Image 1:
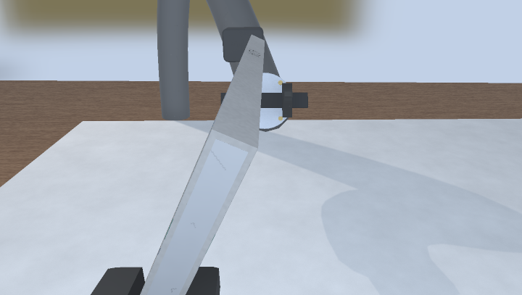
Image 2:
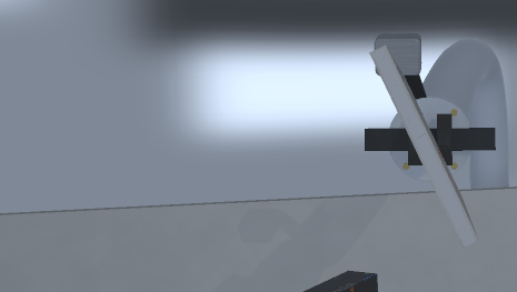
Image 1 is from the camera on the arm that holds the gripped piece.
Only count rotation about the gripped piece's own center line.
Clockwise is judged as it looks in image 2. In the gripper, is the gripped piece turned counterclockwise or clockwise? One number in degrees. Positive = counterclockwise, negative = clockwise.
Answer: 25.2

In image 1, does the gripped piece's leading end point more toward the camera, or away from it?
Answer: Away

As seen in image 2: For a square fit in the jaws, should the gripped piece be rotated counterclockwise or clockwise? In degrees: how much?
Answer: Clockwise, 25.2°
